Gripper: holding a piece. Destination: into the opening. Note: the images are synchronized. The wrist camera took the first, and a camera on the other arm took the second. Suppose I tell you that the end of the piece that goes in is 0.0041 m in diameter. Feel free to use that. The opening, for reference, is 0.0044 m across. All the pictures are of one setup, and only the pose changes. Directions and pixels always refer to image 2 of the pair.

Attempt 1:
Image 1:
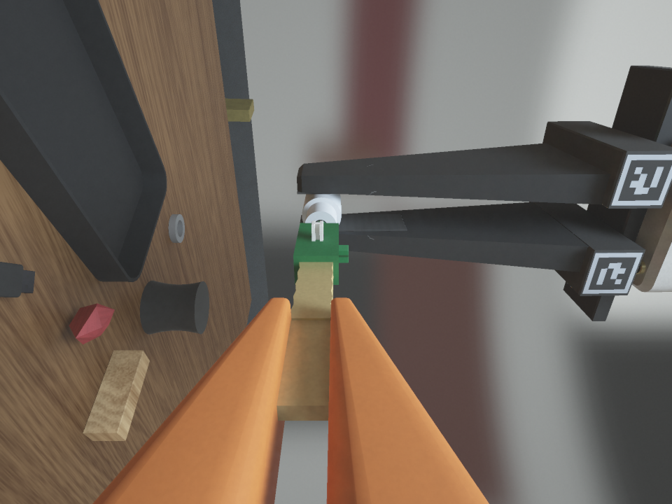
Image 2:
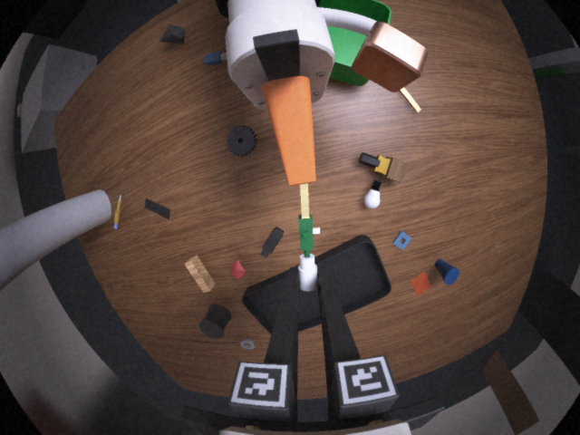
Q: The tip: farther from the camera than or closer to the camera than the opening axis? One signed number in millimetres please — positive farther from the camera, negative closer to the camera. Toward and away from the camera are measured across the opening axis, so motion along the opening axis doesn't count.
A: 0.0

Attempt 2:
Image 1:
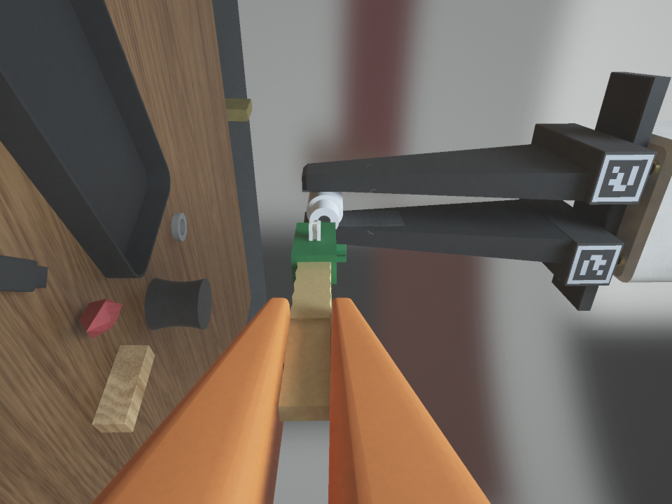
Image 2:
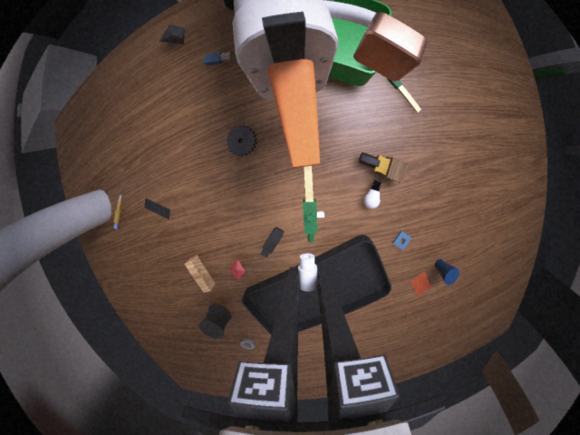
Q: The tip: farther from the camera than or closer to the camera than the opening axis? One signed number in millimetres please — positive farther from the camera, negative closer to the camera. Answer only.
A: 1.9

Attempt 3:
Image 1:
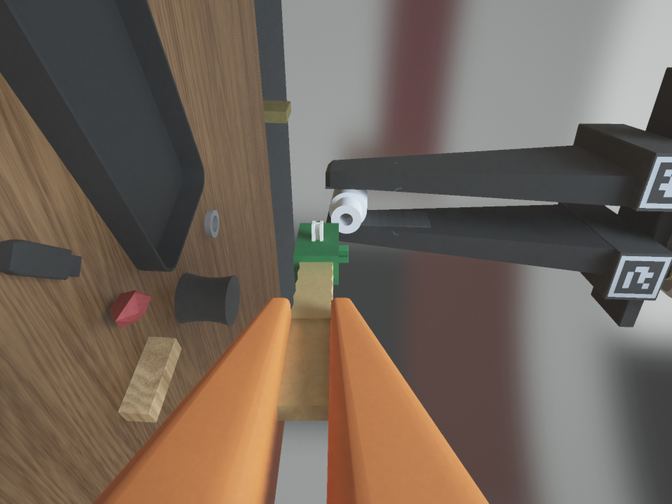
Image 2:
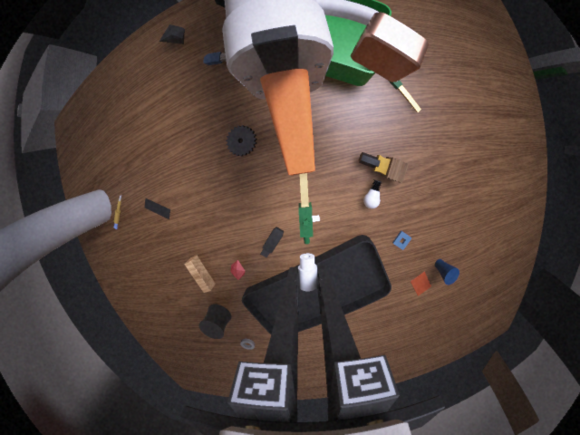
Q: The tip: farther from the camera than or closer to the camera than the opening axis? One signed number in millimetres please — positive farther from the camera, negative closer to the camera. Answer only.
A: 7.5

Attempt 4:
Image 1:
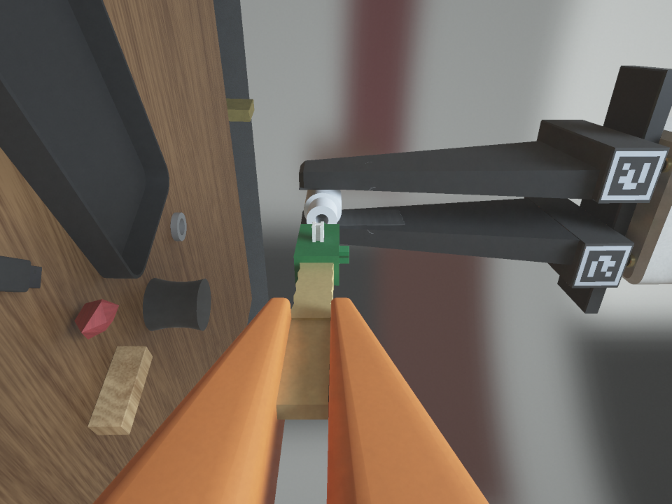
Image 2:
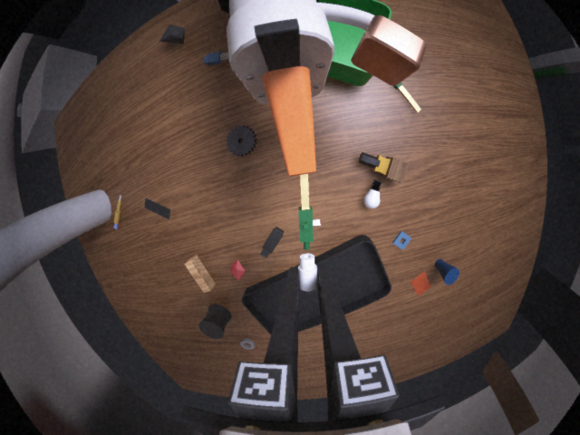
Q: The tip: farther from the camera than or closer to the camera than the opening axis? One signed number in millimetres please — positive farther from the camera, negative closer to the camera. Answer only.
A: -0.1
